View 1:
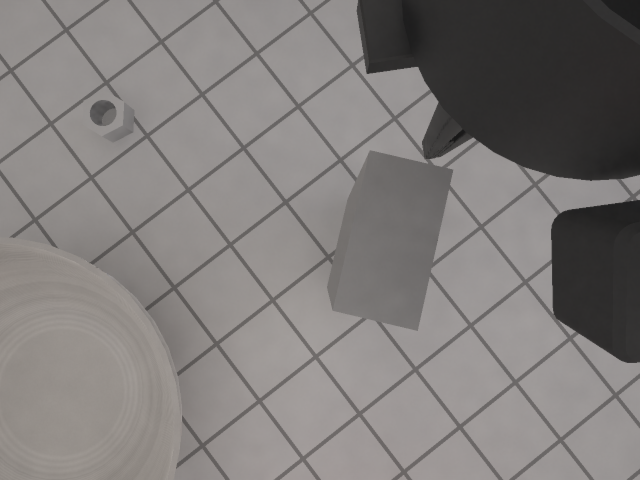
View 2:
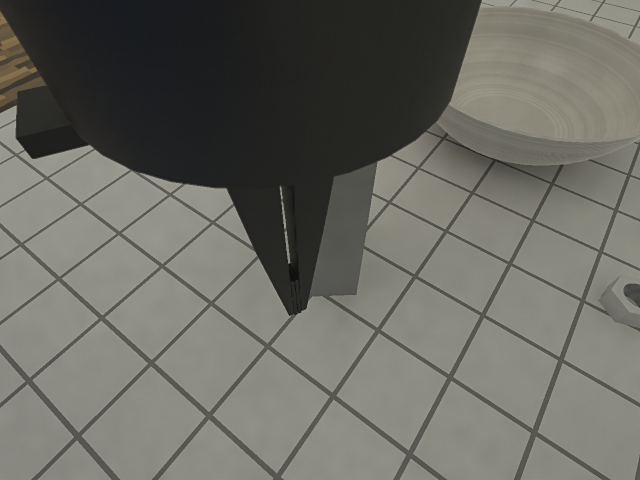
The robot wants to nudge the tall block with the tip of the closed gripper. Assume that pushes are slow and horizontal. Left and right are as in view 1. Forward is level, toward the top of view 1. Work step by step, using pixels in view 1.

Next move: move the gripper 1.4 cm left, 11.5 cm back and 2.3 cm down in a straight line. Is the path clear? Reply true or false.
Path of the gripper's tip: (430, 150) to (398, 355)
Height above the table: 4.5 cm to 2.1 cm
After 1.9 cm, a finger hits the tall block at (445, 169).
Answer: false
